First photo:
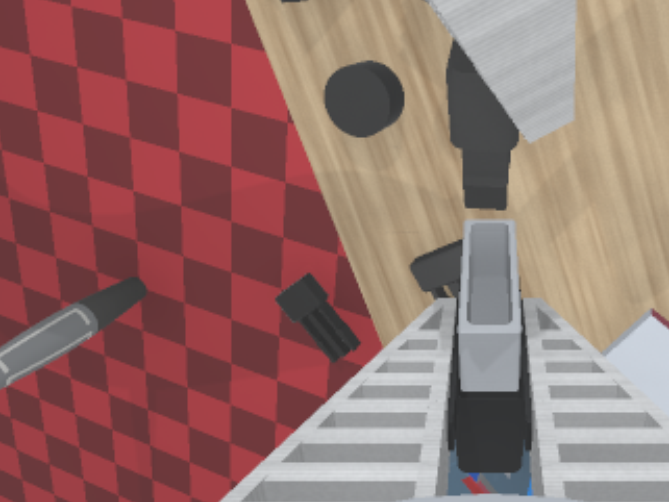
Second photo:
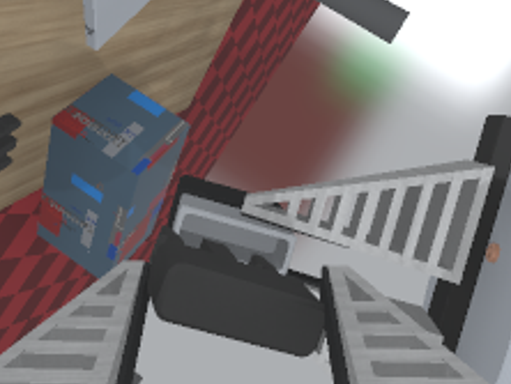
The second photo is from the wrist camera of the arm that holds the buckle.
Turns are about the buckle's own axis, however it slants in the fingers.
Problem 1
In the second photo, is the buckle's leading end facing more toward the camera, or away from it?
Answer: away
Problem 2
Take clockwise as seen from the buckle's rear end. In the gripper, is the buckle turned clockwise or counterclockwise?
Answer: clockwise
